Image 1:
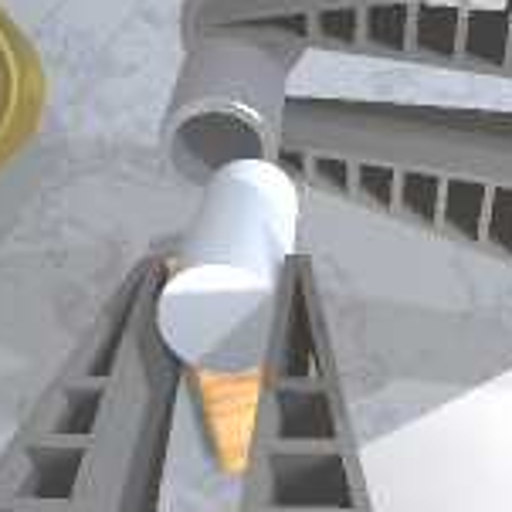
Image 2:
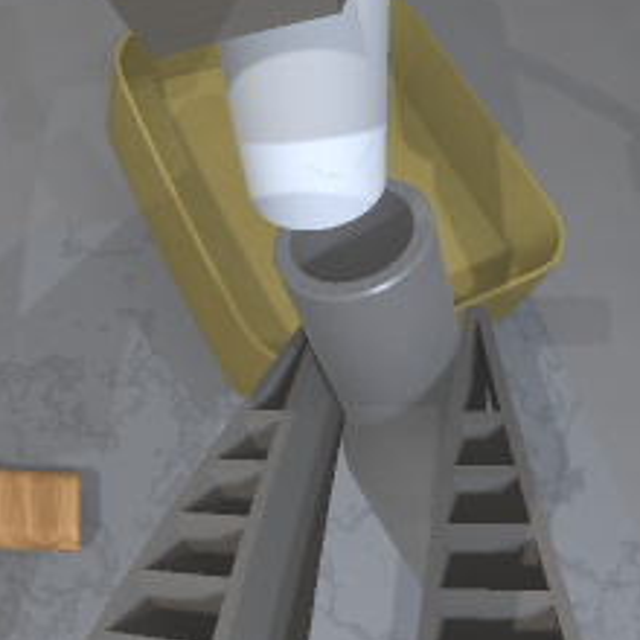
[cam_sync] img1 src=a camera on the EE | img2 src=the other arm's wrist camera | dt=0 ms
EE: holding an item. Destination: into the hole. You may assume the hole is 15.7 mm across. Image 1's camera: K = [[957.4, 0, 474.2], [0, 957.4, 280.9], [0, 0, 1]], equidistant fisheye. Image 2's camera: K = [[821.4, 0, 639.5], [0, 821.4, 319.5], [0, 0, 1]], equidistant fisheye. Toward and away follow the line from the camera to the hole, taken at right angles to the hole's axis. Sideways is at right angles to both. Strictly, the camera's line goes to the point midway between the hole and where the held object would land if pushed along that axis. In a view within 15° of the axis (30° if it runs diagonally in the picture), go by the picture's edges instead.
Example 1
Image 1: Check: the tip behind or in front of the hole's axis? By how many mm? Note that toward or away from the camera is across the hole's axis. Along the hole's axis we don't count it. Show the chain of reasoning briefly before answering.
Image 1: tip at (250, 202), hole at (216, 153)
Image 2: tip at (316, 180), hole at (351, 232)
Let g be the gap along the axis, d the offset away from image 1's camera, and s the offset to the right in image 1
s ≈ 6.7 mm
In image 1 it looks 6.2 mm out along the axis: 0.56 g + 0.83 d - 0.03 s = 6.2
In image 2 it looks -1.7 mm across the axis (right is positive): -0.83 d - 0.56 s = -1.7
Solving: g = 15.1 mm, d = -2.5 mm
Final answer: in front, 2.5 mm

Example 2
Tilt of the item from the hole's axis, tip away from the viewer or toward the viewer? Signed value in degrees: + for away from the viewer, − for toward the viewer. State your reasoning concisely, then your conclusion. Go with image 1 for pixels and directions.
If it were straight, the item would be seen about 36° from end-on
It's seen about 28° from end-on
Its rear end leans 36 - 28 = 8° toward the viewer, so its tip points away from the viewer
Final answer: +8

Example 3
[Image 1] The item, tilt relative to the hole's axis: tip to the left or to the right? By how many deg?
right, 4°

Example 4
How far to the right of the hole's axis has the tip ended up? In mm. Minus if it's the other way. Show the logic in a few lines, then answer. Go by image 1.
Tip at (250, 202), hole at (216, 153)
Gap along the axis ≈ 15.2 mm
Pushed straight in, it lands at (258, 147)
Its miss has a component of 40.4 px to the right
Scale that way ≈ 6.02 px/mm
Offset = 40.4 / 6.02 = 6.7 mm
Final answer: +6.7

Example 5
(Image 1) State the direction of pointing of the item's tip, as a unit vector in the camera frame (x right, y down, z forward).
[-0.08, -0.53, 0.85]

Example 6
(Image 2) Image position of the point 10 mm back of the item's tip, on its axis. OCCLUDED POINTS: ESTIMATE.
(308, 100)

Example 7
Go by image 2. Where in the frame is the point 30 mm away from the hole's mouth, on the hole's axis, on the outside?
(287, 20)

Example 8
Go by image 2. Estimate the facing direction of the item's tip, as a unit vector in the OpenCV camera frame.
[-0.18, 0.62, 0.76]

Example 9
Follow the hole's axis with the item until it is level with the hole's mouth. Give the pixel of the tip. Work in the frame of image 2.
(351, 277)

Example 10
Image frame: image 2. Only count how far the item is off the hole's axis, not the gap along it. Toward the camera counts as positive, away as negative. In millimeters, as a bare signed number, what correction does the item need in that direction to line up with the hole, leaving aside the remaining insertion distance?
-6.9

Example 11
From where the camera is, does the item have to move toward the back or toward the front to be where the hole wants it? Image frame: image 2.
back
